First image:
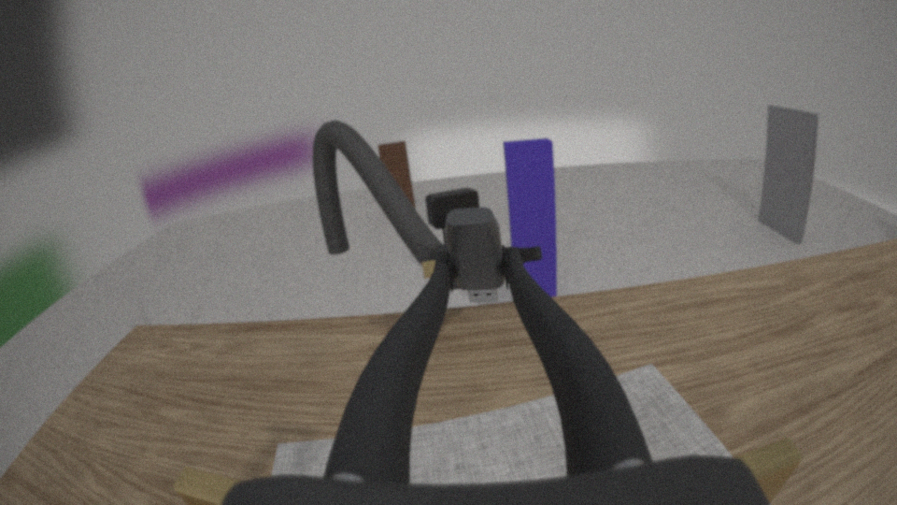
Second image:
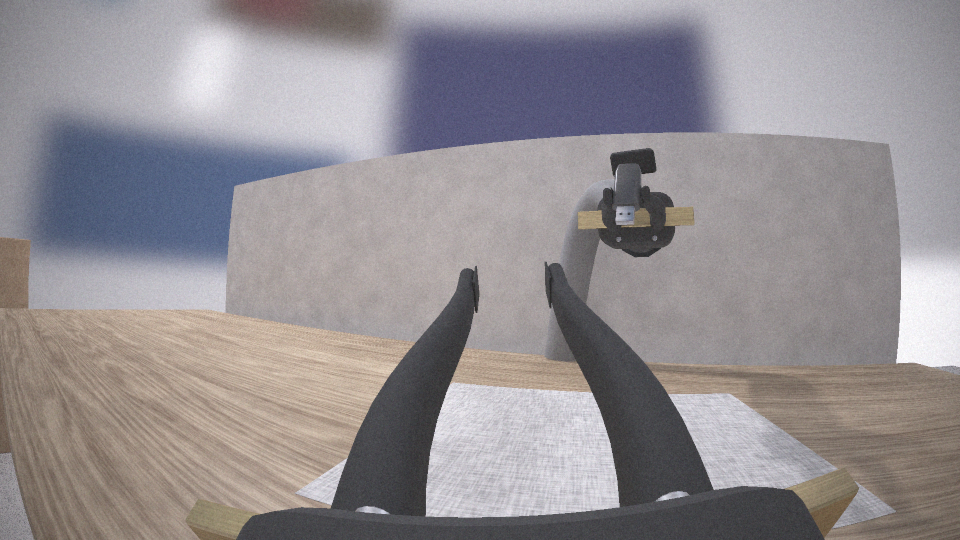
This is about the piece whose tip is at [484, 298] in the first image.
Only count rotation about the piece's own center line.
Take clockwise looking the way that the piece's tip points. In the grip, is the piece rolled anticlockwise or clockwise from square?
Clockwise
